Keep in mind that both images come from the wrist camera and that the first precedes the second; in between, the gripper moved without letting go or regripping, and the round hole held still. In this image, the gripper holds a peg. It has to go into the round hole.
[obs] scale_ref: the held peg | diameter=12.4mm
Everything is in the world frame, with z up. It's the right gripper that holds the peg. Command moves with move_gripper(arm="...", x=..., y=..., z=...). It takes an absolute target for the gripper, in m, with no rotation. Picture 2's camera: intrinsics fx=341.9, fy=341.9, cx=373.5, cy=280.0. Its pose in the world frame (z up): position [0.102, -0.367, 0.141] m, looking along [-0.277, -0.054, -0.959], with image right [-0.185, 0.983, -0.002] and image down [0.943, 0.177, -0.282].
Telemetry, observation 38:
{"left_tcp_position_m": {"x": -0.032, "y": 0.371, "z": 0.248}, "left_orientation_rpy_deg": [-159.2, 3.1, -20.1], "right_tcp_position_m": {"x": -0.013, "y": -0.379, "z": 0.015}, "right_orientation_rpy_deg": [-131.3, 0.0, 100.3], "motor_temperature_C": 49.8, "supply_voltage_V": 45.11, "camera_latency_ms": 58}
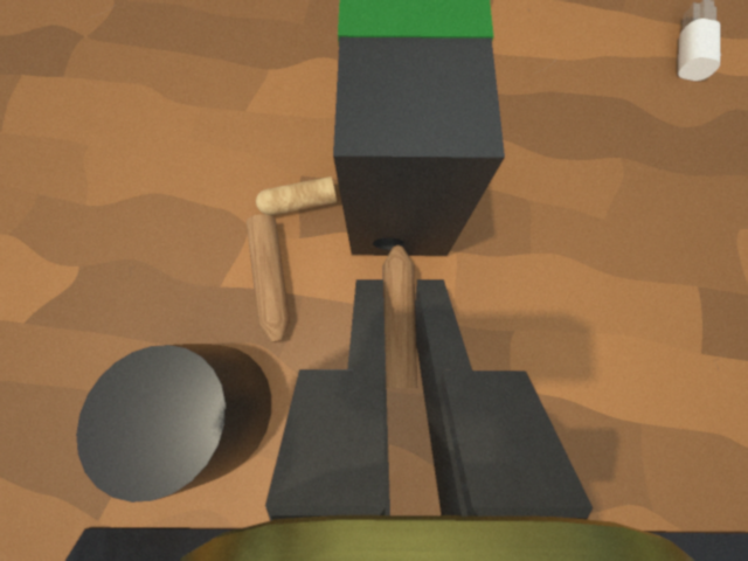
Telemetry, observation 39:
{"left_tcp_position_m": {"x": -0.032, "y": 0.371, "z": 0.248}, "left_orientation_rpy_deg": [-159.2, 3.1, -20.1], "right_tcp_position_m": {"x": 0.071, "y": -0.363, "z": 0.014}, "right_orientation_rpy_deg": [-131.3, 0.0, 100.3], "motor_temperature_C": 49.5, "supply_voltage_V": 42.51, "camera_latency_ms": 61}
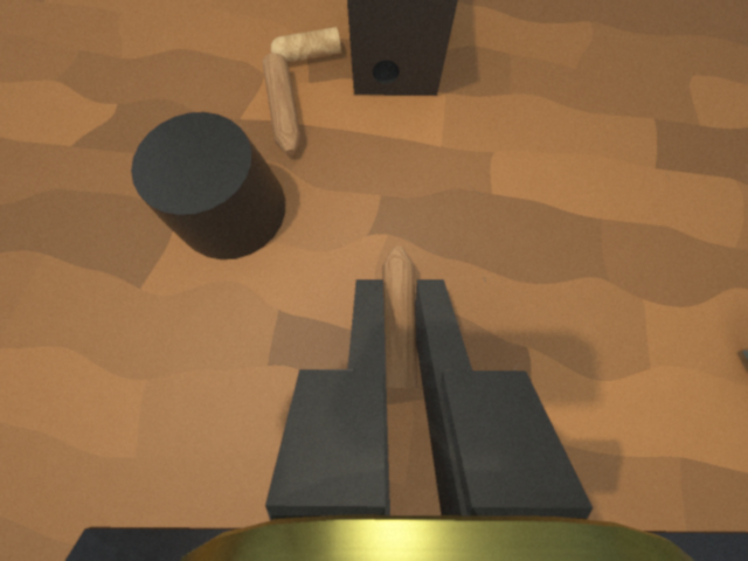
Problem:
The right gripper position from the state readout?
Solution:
{"x": 0.071, "y": -0.363, "z": 0.014}

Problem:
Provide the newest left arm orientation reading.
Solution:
[-159.2, 3.1, -20.1]
